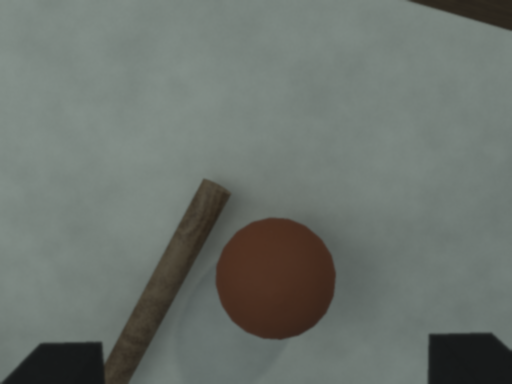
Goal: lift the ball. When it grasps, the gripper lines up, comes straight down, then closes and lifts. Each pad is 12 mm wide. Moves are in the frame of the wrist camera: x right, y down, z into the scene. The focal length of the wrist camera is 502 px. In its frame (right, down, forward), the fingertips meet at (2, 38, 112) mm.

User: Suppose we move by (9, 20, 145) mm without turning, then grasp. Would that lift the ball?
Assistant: No.

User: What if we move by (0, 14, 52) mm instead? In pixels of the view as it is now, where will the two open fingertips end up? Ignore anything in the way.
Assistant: (153, 352) and (373, 347)
